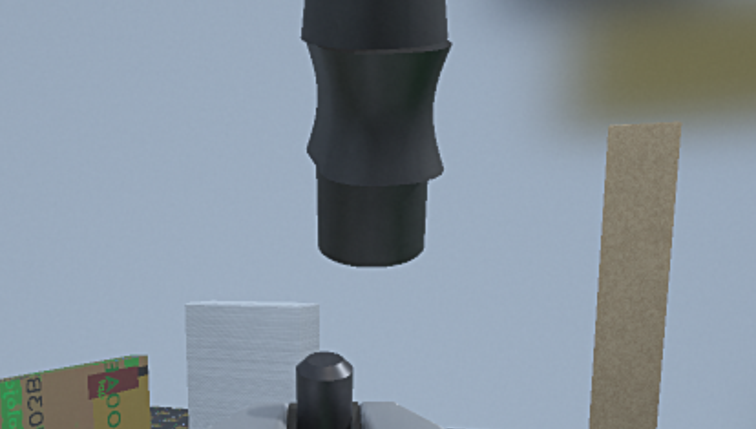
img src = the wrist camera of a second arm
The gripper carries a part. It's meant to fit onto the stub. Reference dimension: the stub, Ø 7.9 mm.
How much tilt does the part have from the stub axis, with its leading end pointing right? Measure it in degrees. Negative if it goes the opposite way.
+1
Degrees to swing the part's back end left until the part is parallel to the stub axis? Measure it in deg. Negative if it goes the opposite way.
-1
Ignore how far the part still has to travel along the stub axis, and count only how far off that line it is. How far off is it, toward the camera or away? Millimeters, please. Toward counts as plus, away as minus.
+5 mm
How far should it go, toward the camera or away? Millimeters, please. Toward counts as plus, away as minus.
-5 mm
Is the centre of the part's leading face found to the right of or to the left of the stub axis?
right
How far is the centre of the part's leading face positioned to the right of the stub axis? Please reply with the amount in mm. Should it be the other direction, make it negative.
+6
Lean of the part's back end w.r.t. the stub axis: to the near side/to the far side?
near side
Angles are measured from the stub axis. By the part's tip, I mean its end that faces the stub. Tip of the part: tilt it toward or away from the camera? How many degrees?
Toward, 6°
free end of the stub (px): (324, 358)
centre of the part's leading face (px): (371, 247)
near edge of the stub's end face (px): (324, 366)
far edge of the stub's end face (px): (325, 351)
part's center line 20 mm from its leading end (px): (373, 68)
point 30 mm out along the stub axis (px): (325, 125)
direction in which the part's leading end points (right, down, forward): [0.01, 0.83, 0.56]
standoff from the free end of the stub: 17 mm
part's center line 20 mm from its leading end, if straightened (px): (376, 65)
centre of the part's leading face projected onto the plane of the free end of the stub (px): (366, 375)
